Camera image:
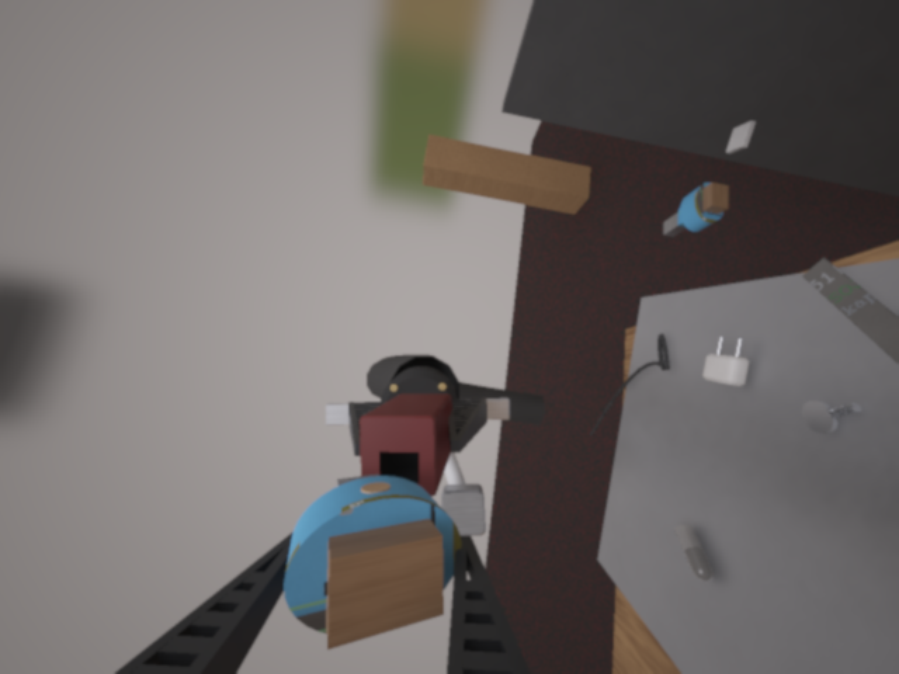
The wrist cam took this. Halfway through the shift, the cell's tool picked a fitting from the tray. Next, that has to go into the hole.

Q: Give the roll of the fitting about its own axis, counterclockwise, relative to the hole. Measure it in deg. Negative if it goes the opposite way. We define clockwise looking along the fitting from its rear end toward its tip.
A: -1
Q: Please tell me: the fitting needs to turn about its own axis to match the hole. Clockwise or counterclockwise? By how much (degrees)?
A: Counterclockwise, 1°
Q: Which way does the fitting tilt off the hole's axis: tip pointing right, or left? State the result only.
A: Left
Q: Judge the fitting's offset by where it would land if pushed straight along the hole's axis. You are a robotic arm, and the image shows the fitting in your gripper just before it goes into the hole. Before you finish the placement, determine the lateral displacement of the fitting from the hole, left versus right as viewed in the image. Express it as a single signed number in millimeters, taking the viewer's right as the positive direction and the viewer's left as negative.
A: -17 mm
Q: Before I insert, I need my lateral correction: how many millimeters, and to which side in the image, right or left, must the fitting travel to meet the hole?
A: 17 mm, right
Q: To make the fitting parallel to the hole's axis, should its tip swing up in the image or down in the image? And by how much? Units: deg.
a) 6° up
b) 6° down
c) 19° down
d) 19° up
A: a
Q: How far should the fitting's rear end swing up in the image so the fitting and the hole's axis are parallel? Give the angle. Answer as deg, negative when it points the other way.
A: -6
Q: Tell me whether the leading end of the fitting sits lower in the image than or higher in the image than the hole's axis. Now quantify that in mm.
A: Lower, 9 mm
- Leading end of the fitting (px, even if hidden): (357, 491)
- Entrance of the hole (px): (399, 467)
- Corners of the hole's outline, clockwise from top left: (379, 451), (418, 452), (419, 483), (379, 482)
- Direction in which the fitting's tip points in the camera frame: [-0.36, 0.12, 0.92]
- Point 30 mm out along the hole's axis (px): (374, 501)
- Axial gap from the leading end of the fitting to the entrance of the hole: 5 mm
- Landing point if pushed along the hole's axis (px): (362, 486)
